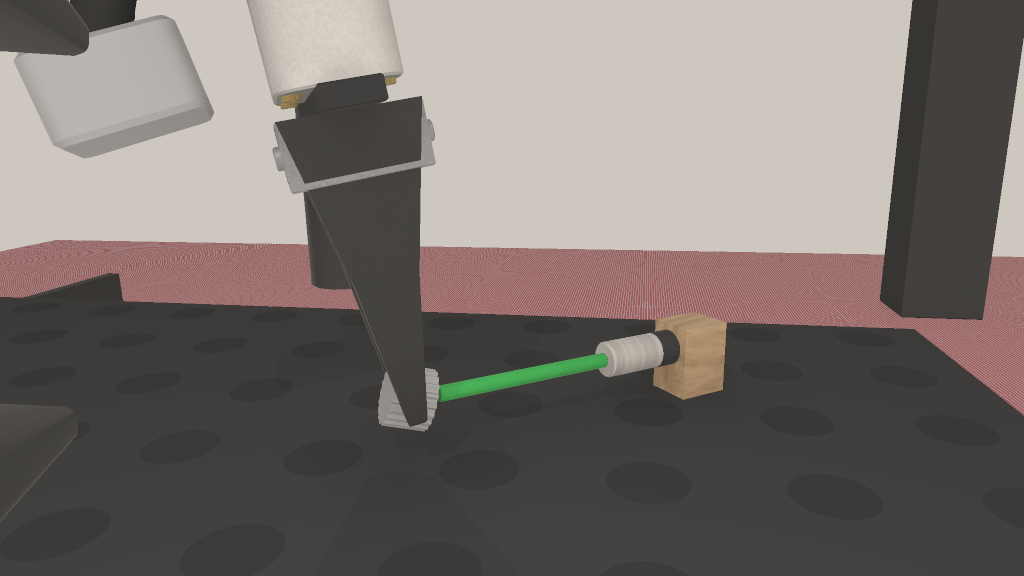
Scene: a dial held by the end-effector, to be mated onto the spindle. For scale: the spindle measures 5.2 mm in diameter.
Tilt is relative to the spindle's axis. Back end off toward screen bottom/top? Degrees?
Toward screen top, 20°

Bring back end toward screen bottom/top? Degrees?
Toward screen bottom, 20°

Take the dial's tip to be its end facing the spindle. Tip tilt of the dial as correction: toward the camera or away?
As correction, the tip should be tilted 2° away from the camera.

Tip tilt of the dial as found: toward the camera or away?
As found, the tip is tilted 2° toward the camera.

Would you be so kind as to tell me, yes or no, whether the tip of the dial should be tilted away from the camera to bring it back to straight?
Yes

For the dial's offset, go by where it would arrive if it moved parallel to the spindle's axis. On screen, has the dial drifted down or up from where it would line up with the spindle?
Down

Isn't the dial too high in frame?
No

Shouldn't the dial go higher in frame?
Yes
